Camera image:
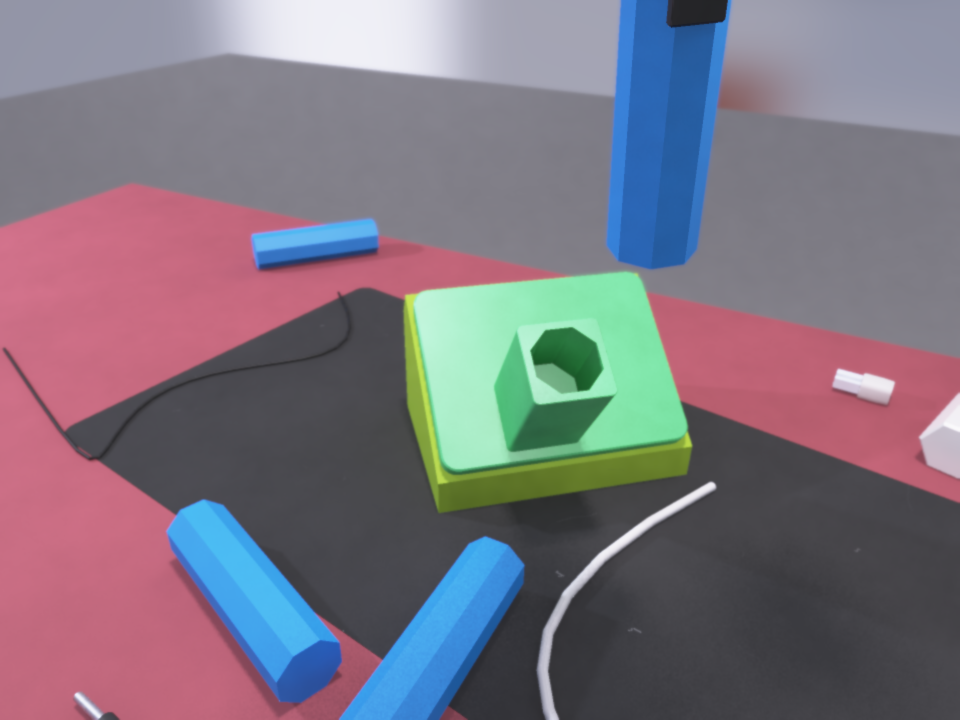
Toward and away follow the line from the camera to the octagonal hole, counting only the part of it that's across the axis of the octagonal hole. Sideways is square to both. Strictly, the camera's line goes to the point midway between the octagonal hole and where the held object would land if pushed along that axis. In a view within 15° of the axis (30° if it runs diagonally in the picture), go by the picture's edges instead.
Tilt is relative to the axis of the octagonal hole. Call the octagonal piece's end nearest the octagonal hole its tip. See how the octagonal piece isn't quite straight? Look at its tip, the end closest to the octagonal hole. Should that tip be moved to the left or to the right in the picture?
Left

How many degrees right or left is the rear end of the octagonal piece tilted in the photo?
22.9° left.

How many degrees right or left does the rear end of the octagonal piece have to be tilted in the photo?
22.9° right.

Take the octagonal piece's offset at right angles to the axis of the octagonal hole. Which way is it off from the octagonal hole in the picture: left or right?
Right

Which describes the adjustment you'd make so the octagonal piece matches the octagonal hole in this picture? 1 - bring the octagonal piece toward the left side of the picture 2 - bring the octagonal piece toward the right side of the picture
1

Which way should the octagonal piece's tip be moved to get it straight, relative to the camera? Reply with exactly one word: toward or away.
away
